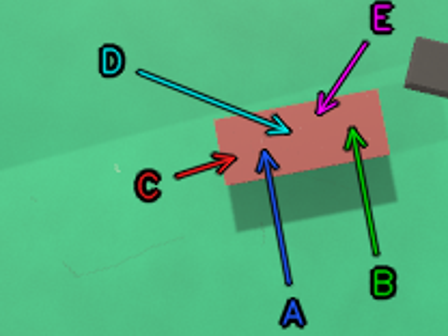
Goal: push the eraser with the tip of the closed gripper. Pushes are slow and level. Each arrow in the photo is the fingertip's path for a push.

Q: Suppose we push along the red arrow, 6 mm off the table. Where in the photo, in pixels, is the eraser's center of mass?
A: [302, 138]

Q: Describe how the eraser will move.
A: It slides along with almost no turn.
